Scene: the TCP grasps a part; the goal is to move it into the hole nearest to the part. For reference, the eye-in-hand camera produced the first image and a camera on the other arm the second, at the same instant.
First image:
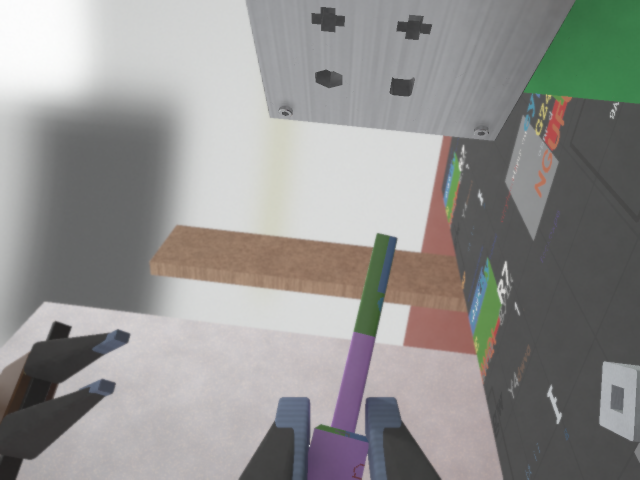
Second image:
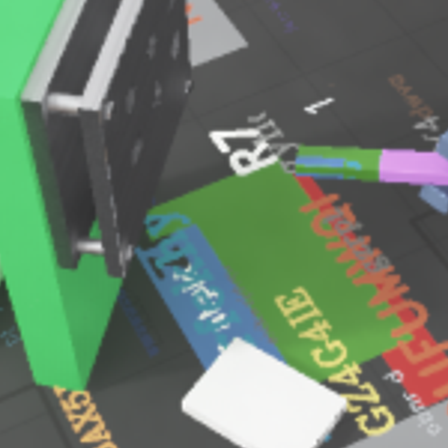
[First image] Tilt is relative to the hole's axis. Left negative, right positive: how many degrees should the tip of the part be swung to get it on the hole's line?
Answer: -7°
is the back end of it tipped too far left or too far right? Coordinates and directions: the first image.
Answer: left
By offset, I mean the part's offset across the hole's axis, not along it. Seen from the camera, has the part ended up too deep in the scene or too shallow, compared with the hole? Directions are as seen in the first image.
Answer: Too shallow
